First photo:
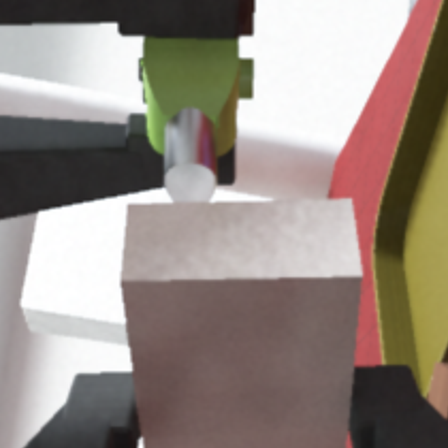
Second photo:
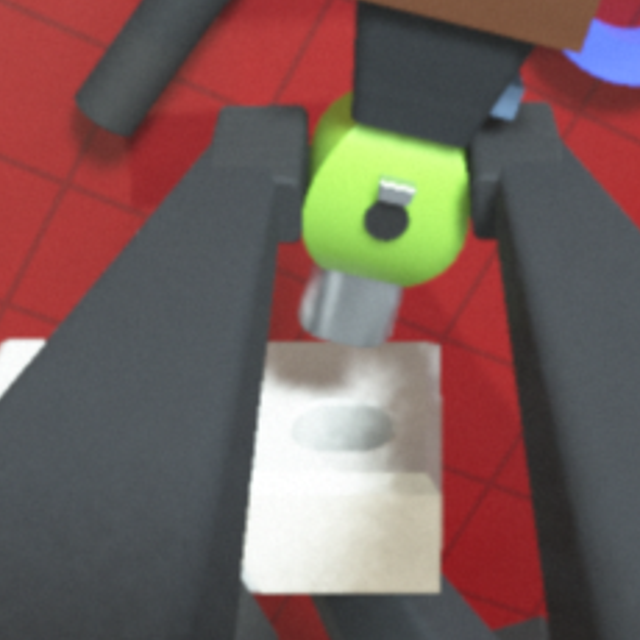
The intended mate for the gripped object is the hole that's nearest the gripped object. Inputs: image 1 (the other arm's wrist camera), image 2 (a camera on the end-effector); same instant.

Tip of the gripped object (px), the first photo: (190, 185)
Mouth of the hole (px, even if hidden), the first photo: (209, 262)
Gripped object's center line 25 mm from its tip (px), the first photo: (192, 56)
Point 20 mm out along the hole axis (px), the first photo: (210, 173)
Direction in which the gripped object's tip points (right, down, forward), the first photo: [0.03, 0.89, -0.45]
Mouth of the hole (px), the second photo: (342, 425)
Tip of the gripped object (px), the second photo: (343, 325)
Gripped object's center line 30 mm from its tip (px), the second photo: (415, 89)
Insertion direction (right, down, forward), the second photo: [0.00, 0.91, 0.42]
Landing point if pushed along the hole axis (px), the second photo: (346, 440)
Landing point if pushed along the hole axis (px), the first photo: (188, 258)
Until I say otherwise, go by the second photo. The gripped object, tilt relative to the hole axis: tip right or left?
Left
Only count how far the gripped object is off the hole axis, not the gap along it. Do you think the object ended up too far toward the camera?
Yes
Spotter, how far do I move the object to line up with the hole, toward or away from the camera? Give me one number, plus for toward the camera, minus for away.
-3 mm
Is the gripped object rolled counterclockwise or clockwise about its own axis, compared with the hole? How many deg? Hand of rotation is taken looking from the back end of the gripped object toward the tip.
Counterclockwise, 2 degrees
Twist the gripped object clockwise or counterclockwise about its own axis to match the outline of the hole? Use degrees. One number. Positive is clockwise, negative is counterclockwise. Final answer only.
2
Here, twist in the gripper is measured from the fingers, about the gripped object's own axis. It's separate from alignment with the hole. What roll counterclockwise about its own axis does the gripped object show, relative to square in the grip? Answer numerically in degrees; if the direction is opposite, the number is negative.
0
